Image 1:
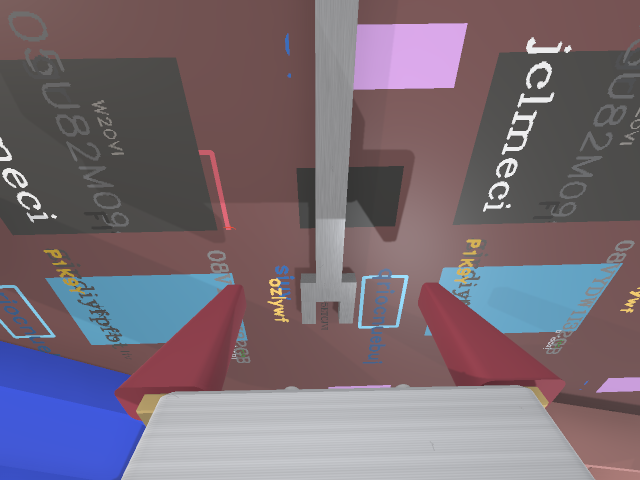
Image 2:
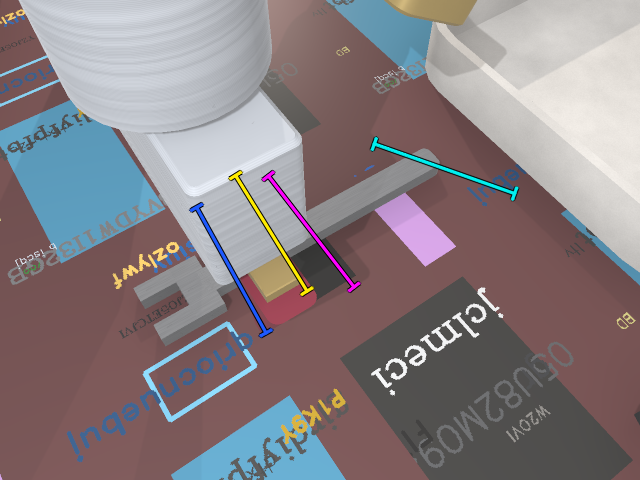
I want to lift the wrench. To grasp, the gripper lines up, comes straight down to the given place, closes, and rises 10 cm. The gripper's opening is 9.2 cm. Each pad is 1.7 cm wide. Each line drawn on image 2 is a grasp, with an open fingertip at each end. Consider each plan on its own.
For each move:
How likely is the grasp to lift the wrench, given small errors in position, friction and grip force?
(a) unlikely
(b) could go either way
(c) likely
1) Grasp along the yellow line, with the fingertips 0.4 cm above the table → c
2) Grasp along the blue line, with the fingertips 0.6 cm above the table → c
